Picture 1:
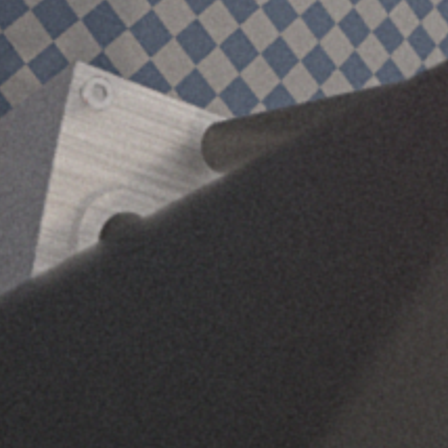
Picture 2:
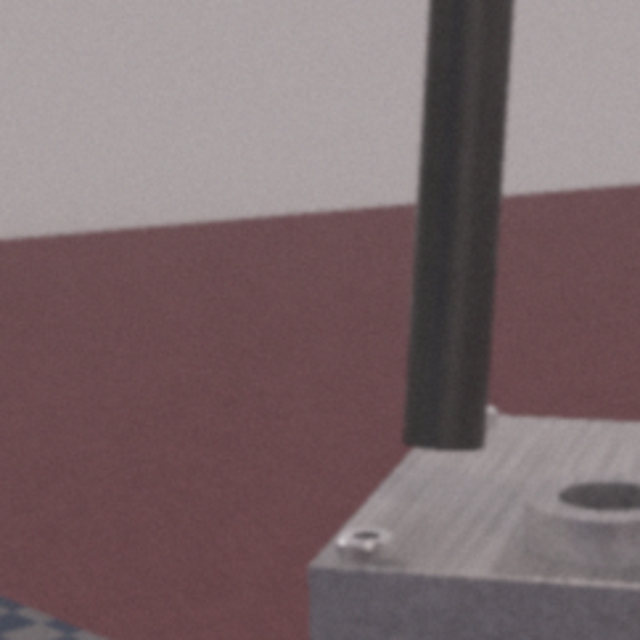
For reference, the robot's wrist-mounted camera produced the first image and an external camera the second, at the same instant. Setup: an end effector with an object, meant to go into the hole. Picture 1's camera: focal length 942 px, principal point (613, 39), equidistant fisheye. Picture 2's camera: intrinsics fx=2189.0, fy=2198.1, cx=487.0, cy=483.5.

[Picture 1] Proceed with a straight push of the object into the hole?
Not yet. Tilt the object's back end 6° toward the top of the picture and 4° to the near side, pivoting on its tip. Move the object 11.9 mm toward the bottom of the picture and 26.4 mm to the near side. Then push it straight in.
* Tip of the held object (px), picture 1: (222, 147)
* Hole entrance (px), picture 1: (129, 245)
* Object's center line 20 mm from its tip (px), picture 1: (284, 136)
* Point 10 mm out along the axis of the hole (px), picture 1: (150, 239)
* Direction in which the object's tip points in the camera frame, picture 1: [-0.85, 0.18, 0.50]
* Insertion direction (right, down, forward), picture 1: [-0.78, 0.27, 0.56]
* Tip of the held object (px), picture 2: (443, 444)
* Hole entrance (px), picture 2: (610, 496)
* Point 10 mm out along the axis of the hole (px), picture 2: (611, 414)
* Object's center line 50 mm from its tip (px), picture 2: (468, 45)
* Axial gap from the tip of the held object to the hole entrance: 0.8 mm
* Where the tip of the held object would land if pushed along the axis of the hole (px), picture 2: (443, 450)
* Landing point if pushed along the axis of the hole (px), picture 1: (221, 148)

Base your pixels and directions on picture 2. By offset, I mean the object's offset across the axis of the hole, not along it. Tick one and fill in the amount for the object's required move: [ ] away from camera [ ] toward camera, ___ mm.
Toward camera, 20.3 mm

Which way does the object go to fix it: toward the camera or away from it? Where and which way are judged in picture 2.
Toward the camera, 20.3 mm.
